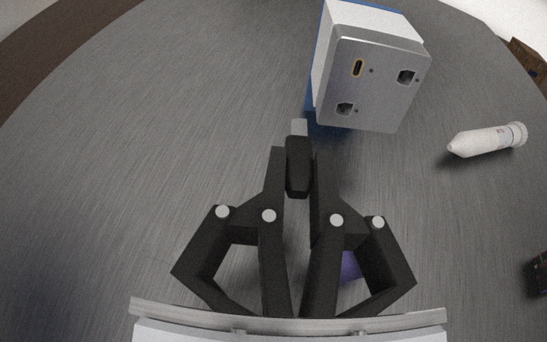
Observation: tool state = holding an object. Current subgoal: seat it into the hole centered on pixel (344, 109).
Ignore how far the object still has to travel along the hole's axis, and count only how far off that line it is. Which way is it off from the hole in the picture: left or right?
Left
